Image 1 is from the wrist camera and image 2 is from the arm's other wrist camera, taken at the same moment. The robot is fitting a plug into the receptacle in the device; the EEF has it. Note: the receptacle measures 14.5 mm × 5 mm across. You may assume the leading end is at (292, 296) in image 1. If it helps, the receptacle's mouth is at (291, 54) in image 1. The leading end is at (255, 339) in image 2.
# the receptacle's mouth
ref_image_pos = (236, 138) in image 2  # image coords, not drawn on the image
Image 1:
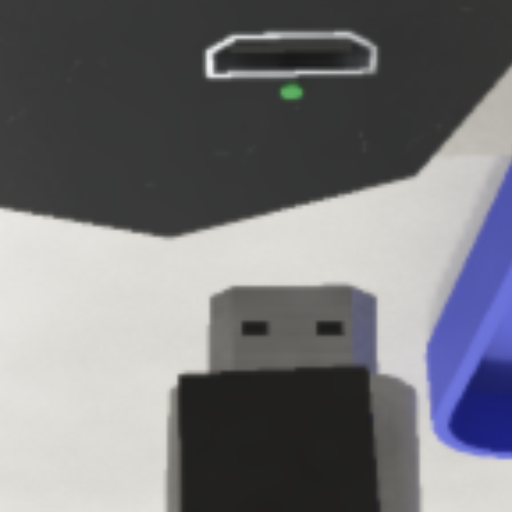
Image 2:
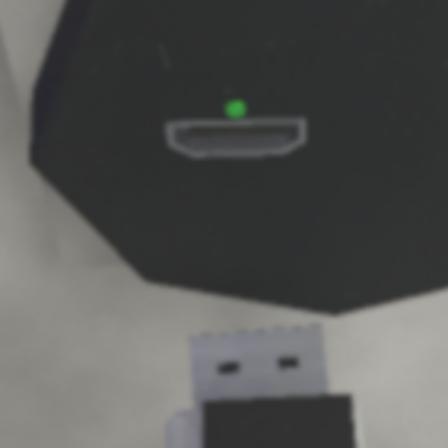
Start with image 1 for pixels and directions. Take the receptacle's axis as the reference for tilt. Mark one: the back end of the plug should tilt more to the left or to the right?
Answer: right
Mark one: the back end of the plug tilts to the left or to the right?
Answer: left
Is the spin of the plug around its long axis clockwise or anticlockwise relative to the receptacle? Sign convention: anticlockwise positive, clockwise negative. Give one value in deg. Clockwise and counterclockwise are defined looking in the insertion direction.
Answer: 1
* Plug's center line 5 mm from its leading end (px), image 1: (293, 349)
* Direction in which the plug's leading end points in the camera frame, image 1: [-0.01, -0.91, 0.41]
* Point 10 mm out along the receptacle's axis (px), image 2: (239, 212)
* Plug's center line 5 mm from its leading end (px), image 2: (259, 381)
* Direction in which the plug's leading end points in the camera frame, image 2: [-0.11, -0.91, 0.40]
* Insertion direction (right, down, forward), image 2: [-0.06, -0.91, 0.41]
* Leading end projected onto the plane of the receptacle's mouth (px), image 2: (247, 141)
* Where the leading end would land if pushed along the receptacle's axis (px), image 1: (279, 50)
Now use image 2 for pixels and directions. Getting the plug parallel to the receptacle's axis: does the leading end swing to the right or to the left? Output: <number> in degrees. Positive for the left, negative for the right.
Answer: -3
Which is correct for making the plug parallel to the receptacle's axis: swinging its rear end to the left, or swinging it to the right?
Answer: Left
